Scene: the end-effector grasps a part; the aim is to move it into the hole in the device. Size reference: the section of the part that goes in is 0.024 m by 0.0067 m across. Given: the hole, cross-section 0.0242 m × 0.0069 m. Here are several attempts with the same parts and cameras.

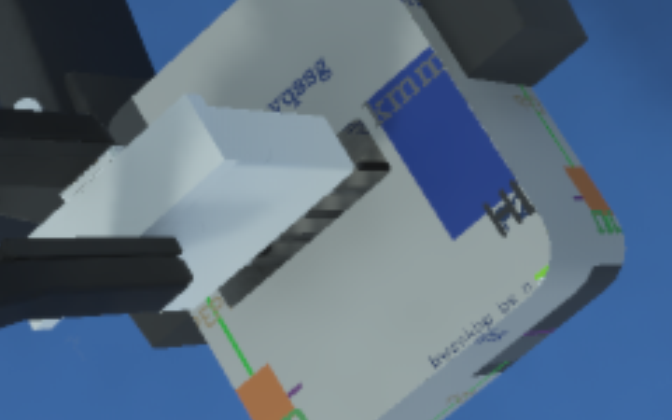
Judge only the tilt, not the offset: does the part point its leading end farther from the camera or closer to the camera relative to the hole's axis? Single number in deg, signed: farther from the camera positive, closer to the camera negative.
0
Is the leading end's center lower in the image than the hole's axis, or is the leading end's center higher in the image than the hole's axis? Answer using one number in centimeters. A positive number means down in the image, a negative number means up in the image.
0.0
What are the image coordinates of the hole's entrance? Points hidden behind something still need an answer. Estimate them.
(293, 214)
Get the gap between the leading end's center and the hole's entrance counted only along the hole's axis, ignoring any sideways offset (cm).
0.6 cm

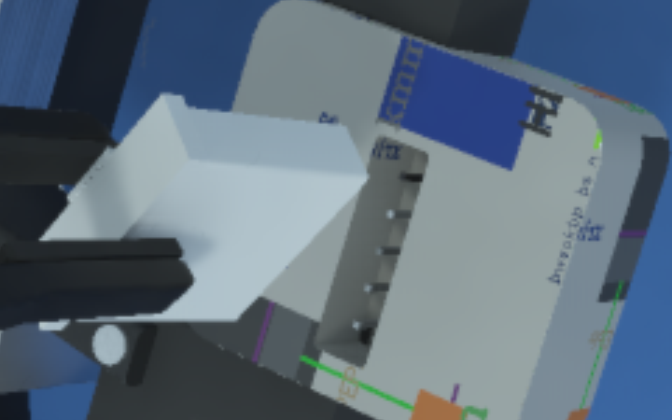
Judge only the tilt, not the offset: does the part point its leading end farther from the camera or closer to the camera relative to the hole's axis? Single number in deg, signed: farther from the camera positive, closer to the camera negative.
-15
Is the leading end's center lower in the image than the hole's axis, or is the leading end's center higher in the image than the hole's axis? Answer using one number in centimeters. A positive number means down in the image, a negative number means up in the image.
-0.3
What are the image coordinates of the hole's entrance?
(370, 251)
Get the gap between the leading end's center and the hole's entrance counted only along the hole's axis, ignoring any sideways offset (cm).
1.5 cm

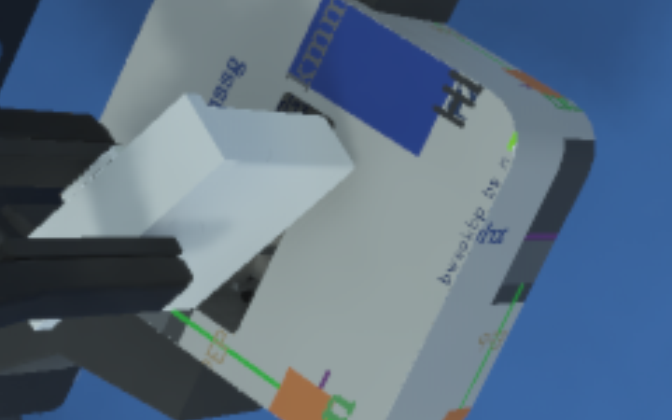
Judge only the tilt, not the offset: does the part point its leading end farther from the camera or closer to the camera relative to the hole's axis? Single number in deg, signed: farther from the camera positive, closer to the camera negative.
0
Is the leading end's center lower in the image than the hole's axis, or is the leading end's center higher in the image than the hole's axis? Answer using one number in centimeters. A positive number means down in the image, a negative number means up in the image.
0.0
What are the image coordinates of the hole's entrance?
(260, 213)
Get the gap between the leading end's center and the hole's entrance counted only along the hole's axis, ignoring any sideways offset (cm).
0.0 cm

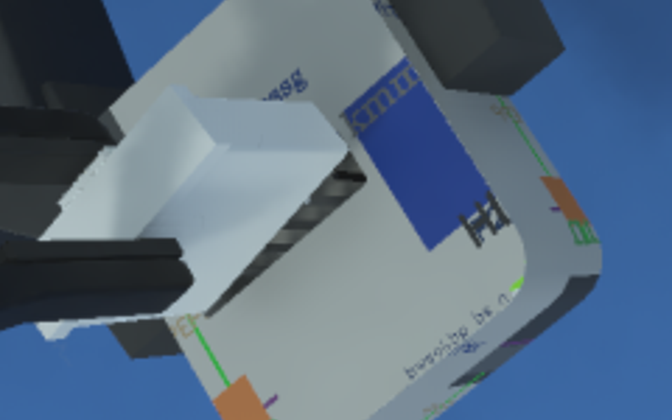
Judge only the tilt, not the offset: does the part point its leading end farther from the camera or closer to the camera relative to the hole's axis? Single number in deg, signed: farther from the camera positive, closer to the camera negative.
-1
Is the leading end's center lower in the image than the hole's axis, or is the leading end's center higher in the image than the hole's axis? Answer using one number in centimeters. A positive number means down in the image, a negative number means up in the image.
-0.2
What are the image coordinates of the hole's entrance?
(269, 224)
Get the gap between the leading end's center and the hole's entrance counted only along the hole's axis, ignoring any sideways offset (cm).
0.5 cm

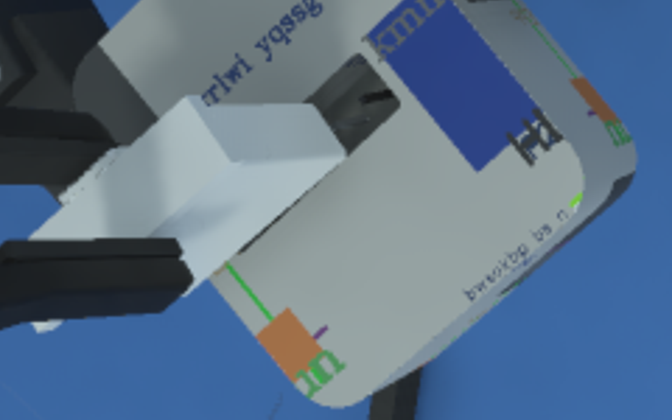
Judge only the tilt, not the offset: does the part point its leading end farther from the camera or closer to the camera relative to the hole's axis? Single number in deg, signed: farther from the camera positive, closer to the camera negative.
-2
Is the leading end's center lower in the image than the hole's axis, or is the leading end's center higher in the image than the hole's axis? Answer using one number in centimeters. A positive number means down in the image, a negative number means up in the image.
0.3
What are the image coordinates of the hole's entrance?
(297, 155)
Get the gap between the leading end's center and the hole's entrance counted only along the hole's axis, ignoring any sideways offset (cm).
0.1 cm

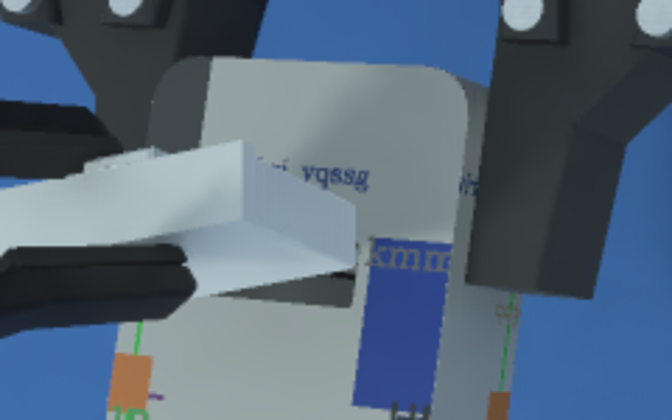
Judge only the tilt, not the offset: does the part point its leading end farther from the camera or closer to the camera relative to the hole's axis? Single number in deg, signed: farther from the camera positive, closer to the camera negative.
1
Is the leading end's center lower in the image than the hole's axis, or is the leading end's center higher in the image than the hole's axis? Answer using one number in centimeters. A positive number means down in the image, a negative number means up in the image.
-0.1
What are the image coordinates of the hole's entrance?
(257, 266)
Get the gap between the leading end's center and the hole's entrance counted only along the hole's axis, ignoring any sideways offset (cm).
1.0 cm

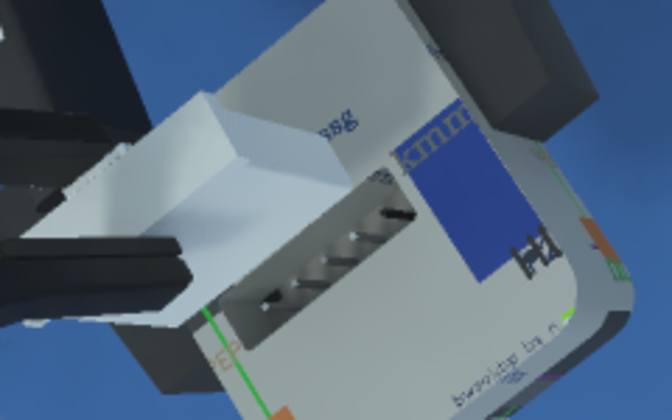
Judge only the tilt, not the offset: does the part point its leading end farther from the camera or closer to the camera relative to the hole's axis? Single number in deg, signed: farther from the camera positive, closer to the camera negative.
-2
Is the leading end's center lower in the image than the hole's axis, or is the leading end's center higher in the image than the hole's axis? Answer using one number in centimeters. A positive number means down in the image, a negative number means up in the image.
-0.2
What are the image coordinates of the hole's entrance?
(316, 259)
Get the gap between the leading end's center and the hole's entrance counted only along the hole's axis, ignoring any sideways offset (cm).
1.2 cm

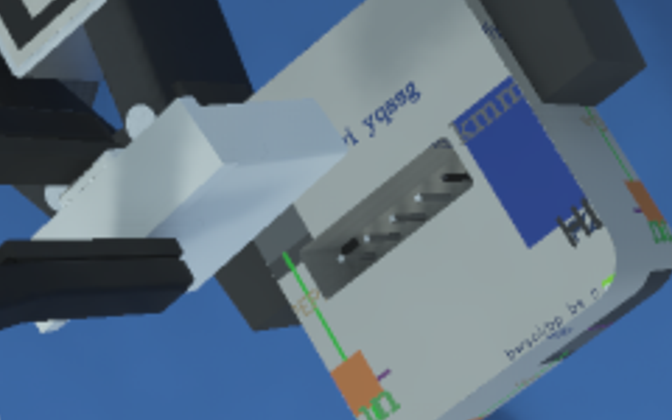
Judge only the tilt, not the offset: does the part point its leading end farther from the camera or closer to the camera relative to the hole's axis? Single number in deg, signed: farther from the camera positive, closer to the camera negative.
1
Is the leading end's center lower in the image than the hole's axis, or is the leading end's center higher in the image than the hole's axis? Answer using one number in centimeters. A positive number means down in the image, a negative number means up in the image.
-0.3
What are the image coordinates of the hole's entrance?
(384, 219)
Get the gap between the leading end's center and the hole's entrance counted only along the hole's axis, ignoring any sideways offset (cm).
2.9 cm
